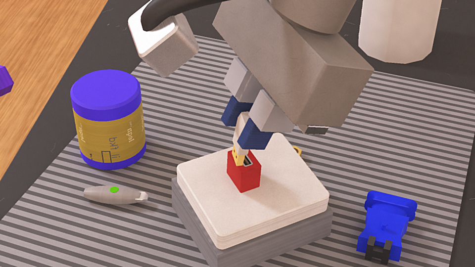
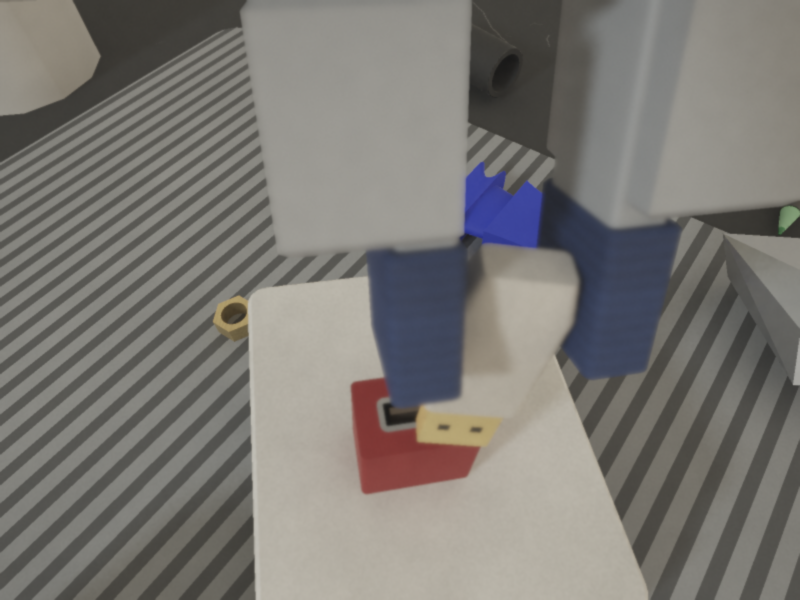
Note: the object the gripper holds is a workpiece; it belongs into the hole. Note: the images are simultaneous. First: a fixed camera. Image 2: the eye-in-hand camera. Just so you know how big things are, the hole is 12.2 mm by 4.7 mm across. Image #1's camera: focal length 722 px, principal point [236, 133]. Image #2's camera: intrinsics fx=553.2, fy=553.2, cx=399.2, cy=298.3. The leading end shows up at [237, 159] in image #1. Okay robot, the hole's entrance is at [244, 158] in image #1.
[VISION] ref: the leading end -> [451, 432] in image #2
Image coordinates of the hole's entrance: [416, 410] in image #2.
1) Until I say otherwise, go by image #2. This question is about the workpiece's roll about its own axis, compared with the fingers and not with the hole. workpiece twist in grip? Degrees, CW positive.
+10.6°

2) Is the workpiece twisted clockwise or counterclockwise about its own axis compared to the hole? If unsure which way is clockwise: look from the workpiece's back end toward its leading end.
clockwise

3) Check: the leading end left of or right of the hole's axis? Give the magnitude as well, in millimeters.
6.9 mm right

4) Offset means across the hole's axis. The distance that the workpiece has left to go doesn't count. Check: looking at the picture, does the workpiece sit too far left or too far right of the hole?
Too far right

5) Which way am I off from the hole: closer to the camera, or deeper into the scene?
Closer to the camera.

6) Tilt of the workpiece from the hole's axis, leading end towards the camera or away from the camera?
towards

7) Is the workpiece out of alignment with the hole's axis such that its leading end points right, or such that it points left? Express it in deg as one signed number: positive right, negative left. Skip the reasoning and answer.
-4.5

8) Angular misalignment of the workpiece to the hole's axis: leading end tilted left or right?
left
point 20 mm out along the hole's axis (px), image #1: [245, 137]
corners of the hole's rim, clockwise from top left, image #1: [237, 154], [243, 152], [251, 163], [245, 165]
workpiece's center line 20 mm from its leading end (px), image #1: [241, 139]
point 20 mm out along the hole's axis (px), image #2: [425, 355]
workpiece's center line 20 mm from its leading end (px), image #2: [482, 366]
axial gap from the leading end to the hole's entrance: 6.7 mm
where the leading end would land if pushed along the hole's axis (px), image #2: [446, 447]
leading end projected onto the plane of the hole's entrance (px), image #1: [236, 166]
